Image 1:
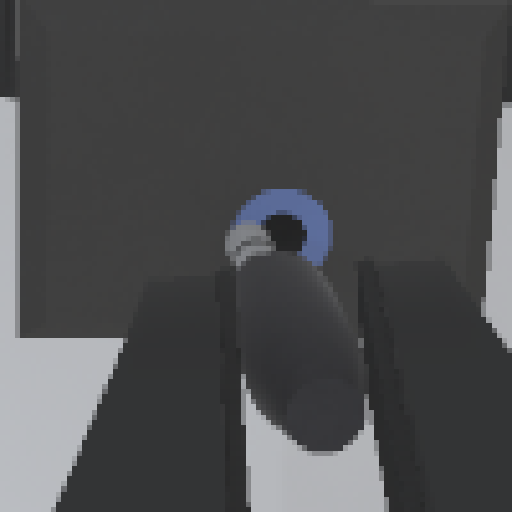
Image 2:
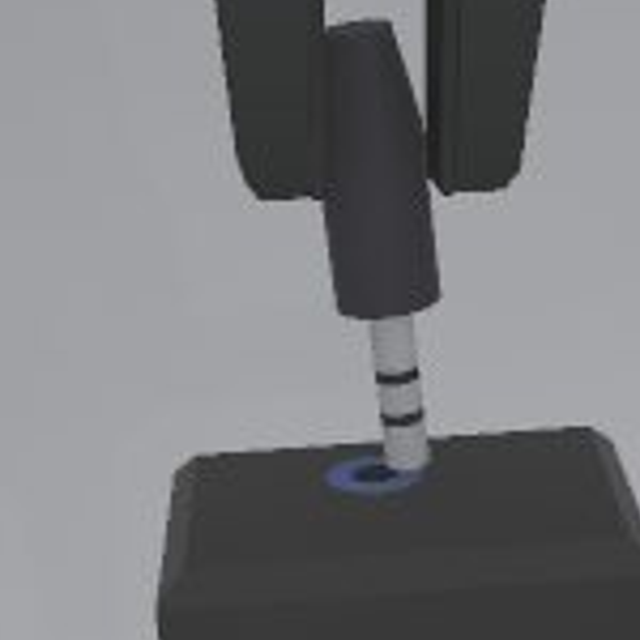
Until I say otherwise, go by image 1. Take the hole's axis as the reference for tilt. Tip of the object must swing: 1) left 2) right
2
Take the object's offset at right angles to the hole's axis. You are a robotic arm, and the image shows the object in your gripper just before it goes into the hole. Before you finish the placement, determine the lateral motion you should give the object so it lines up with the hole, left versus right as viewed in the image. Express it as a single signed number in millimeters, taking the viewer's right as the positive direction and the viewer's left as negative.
+2.8 mm
